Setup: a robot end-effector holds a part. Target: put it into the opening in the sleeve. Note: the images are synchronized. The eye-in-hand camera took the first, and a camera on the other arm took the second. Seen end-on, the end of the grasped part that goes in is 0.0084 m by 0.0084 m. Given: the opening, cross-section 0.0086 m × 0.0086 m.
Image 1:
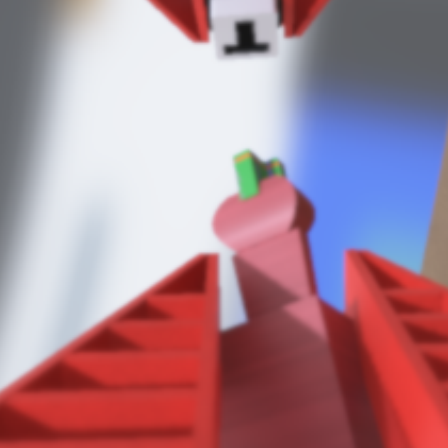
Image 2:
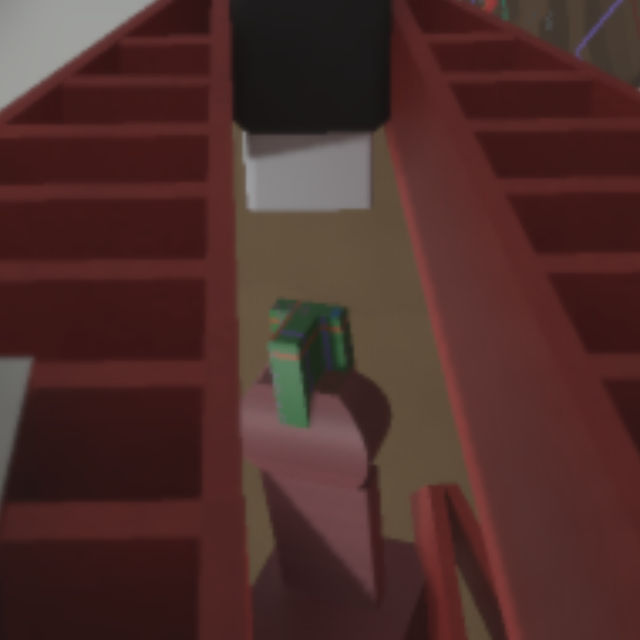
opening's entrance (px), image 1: [245, 37]
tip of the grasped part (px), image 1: [252, 161]
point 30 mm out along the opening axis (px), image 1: [252, 176]
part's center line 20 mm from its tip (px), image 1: [273, 263]
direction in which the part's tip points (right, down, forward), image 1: [-0.15, -0.80, 0.58]
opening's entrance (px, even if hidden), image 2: [306, 183]
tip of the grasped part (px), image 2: [297, 321]
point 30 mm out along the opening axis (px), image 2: [306, 474]
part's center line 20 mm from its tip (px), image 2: [321, 493]
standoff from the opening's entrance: 20.1 mm
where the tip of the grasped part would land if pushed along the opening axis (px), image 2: [297, 141]
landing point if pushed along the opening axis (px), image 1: [248, 75]
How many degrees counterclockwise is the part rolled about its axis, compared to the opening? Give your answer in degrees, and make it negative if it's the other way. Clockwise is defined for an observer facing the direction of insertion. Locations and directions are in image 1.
27
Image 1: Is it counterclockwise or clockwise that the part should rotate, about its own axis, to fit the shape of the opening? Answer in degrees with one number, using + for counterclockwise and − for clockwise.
-27
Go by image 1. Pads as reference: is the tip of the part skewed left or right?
left
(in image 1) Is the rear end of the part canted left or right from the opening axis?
right
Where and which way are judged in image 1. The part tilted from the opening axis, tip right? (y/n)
no
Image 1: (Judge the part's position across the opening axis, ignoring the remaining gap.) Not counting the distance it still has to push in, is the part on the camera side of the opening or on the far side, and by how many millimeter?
On the far side, 10.6 mm.
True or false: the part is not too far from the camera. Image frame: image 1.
False
